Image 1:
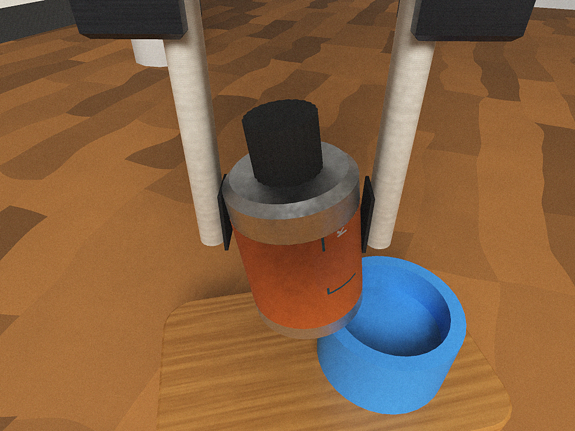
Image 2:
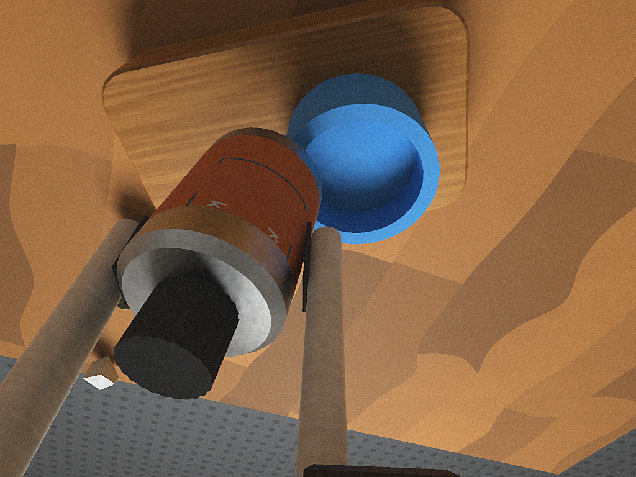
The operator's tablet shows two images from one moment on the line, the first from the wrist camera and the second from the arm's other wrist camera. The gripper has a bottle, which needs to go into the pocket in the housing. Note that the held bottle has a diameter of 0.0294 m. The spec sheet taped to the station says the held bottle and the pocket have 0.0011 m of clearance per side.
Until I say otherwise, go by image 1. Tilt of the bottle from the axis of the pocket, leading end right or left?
Right
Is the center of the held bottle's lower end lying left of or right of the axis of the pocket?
Left
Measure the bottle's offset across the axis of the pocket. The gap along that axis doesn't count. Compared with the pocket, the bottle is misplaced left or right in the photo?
Left
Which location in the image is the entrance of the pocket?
[391, 305]
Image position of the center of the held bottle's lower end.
[309, 297]
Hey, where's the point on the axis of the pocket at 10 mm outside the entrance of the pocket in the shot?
[398, 281]
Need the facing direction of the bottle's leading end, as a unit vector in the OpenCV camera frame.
[0.14, 0.78, 0.61]
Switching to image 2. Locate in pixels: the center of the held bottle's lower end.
[264, 181]
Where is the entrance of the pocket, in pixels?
[358, 182]
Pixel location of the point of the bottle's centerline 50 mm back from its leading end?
[175, 347]
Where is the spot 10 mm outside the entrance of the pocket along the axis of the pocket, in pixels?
[361, 204]
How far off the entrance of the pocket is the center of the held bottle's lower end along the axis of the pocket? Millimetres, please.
2.0 mm
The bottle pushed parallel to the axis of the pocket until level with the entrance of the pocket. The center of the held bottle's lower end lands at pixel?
[265, 177]
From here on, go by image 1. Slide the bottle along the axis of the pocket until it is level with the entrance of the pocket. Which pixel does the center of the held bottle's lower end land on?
[308, 301]
